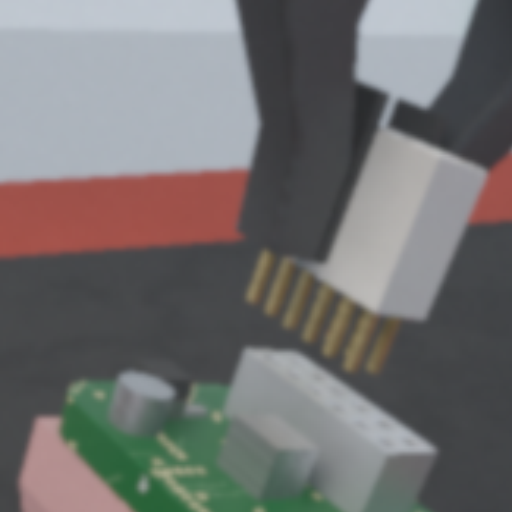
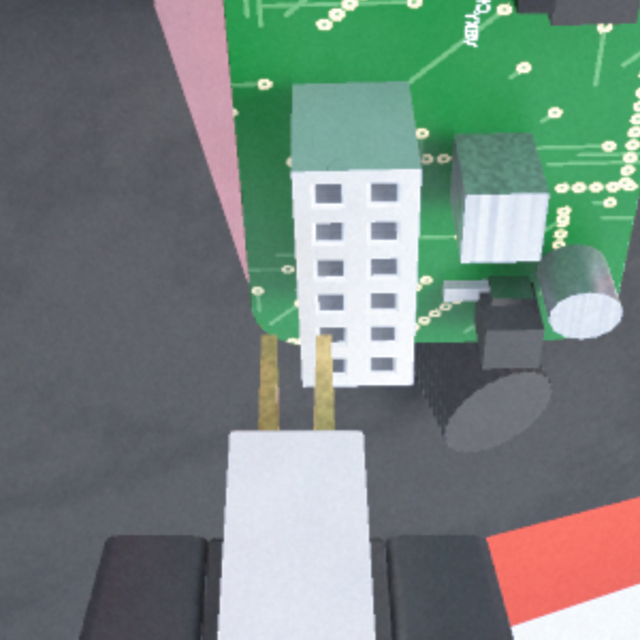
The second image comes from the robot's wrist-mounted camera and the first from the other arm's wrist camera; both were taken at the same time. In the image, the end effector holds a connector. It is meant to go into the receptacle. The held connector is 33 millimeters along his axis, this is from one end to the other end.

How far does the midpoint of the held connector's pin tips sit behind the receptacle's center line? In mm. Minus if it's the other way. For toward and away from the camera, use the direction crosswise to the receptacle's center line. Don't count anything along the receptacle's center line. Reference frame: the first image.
14.7
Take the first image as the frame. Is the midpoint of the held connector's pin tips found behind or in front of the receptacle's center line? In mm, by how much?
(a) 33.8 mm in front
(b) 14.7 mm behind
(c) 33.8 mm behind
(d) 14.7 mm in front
b
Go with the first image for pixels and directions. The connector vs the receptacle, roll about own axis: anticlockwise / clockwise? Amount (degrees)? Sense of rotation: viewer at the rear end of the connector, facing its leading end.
clockwise, 2°
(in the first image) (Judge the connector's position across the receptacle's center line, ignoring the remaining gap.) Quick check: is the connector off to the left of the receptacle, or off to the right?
It's off to the left.
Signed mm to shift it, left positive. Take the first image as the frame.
-7.6 mm
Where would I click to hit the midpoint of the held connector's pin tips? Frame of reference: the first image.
(310, 334)
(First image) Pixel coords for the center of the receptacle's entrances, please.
(338, 398)
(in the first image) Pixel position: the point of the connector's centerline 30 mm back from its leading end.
(380, 151)
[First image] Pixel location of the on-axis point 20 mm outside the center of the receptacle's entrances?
(390, 271)
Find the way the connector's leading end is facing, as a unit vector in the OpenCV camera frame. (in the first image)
[-0.35, 0.86, 0.37]
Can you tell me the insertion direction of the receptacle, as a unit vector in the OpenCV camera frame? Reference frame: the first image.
[-0.35, 0.86, 0.37]
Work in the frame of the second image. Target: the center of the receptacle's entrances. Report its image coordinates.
(356, 287)
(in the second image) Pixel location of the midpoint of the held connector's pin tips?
(296, 417)
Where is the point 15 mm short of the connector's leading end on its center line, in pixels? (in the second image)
(296, 587)
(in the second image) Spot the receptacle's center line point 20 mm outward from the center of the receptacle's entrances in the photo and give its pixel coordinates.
(370, 511)
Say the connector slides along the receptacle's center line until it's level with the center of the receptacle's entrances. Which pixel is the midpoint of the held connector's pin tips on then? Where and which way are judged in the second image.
(296, 383)
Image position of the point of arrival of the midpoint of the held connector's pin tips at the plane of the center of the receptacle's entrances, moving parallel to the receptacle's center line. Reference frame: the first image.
(302, 354)
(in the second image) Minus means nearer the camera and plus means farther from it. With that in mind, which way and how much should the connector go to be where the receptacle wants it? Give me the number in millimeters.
-15.3 mm
